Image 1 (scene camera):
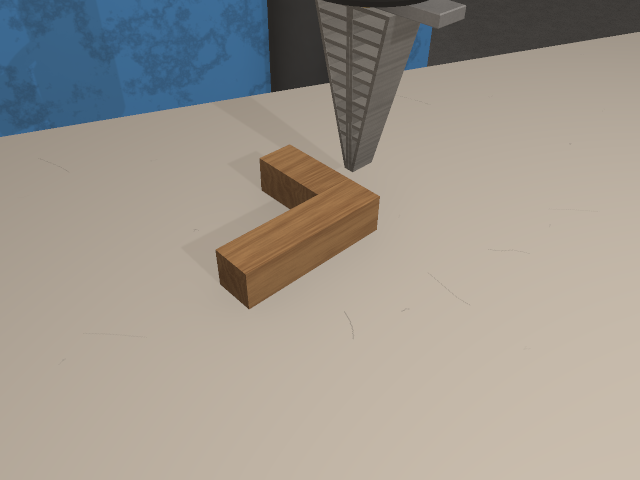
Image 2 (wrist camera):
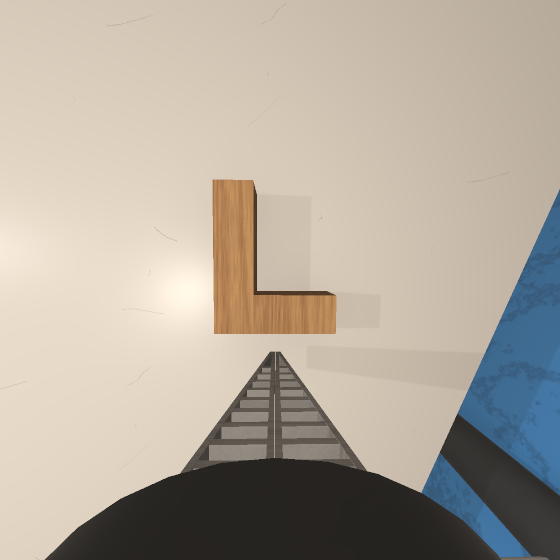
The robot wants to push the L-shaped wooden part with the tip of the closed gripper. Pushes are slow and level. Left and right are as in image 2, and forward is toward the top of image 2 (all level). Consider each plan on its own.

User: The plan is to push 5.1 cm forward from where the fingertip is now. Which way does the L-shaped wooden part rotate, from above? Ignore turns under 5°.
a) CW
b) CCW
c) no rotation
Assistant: b

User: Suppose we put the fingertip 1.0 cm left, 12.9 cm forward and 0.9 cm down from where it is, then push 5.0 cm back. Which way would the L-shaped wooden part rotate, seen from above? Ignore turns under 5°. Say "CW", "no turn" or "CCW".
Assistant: no turn

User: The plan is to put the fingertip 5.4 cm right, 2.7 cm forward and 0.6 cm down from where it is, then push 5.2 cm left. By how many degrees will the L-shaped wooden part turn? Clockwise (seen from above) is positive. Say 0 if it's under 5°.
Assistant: 16

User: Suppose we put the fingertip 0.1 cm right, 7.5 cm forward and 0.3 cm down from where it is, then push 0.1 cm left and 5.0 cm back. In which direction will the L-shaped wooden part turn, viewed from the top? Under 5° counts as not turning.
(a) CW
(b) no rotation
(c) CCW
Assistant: a

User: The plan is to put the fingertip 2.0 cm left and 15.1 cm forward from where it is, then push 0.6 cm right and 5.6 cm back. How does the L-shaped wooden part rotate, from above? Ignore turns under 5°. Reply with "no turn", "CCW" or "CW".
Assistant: no turn

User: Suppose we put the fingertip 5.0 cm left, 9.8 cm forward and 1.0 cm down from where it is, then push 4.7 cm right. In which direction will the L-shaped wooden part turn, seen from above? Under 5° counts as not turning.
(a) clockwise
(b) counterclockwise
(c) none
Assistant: a
